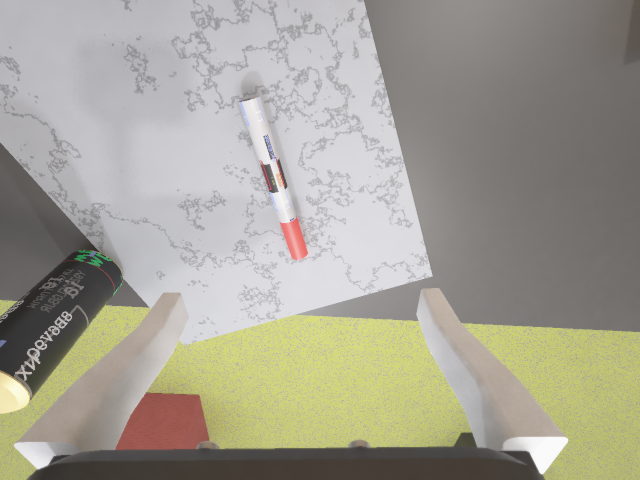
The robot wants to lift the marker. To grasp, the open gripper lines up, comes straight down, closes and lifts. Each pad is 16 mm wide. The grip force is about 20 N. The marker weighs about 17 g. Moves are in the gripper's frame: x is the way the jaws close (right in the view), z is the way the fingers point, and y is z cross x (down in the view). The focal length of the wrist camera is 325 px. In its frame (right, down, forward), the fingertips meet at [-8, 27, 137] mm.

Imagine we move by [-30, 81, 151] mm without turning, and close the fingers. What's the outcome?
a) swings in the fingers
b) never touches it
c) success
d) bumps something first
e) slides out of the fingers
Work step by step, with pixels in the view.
Open fingertips: [230, 256] and [333, 254]
Their height above the table: 7 mm
Way in: clear.
The fingers overlap it by 9 mm from their tips.
Width at the pads: 16 mm
Once gripped, the pads press on it head-on.
Weight: about 17 g
Center of mass: [278, 187], 67 mm horizontally from the middle of where it's gripped
The pads can hold that.
Answer: c
